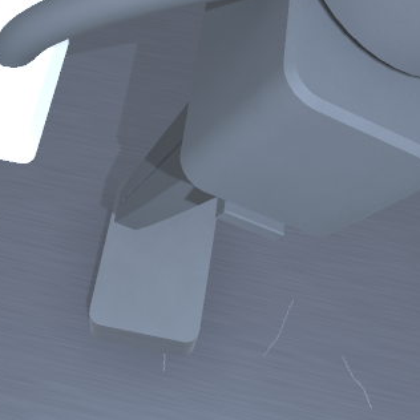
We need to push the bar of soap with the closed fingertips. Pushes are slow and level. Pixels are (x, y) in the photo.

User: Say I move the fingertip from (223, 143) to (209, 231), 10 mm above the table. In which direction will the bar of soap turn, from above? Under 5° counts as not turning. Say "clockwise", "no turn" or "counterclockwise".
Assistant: clockwise
